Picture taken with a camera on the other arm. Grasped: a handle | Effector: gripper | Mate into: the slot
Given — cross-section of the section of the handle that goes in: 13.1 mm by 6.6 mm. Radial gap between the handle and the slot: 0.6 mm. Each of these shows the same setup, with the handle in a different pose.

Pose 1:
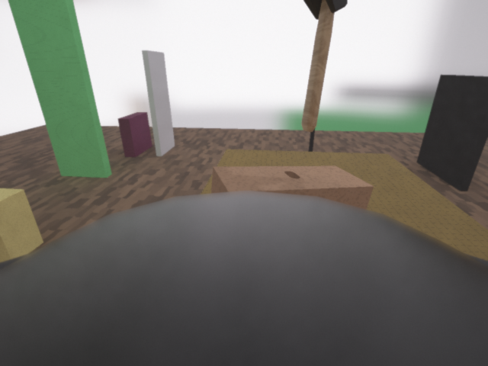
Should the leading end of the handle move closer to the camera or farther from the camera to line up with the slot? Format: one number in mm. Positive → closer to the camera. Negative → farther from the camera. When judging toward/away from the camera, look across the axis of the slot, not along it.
+2.9
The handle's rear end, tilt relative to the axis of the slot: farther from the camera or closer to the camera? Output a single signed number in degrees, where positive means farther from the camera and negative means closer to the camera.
+5
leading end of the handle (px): (307, 131)
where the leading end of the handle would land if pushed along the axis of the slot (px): (299, 174)
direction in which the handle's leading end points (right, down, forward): [-0.10, 0.96, 0.26]

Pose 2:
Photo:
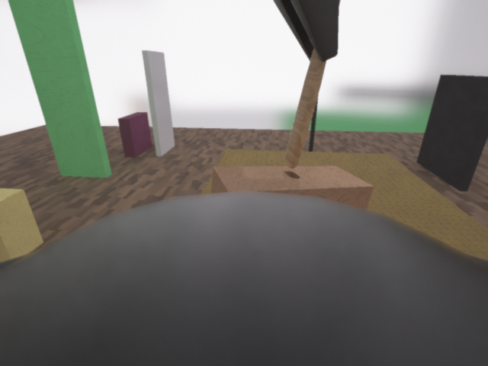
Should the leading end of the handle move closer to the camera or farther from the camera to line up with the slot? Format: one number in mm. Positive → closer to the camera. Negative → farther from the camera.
+3.9
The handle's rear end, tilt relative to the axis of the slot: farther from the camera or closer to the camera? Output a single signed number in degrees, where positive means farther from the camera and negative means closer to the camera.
-6
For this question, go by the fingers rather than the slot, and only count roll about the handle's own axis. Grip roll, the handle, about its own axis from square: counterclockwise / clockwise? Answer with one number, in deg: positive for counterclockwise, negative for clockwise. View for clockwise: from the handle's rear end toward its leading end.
+14
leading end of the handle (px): (290, 165)
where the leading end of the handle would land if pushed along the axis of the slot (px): (289, 172)
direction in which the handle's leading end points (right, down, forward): [-0.16, 0.87, 0.46]

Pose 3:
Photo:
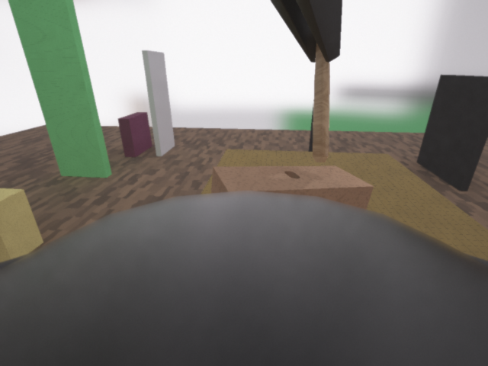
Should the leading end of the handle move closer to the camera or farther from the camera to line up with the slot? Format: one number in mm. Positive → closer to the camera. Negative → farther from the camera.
+8.5
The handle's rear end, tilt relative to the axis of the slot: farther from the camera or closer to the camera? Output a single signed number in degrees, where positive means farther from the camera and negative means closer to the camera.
+14
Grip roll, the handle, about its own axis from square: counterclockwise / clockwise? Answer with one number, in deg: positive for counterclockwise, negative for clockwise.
0
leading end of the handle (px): (320, 162)
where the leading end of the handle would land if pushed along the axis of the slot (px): (317, 175)
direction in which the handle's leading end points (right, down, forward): [0.00, 1.00, 0.07]
